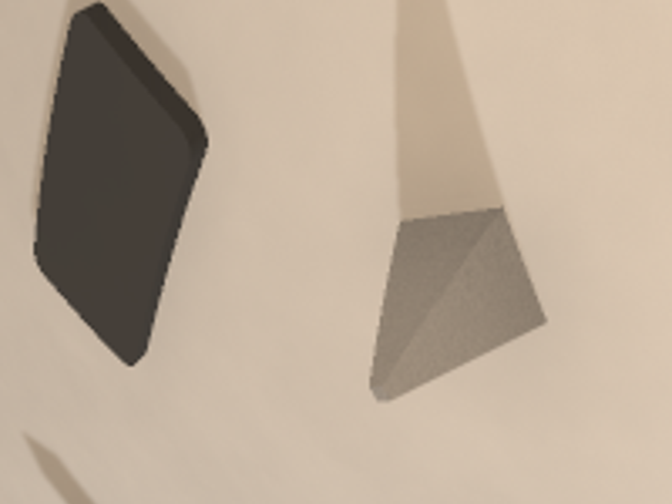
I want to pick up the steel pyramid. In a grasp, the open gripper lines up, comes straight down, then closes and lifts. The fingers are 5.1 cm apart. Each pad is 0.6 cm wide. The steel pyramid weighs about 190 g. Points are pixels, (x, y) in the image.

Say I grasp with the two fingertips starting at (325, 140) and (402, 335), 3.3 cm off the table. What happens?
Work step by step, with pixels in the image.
Way in: a finger hits the steel pyramid at (378, 385).
Answer: A finger hits the steel pyramid on the way in.
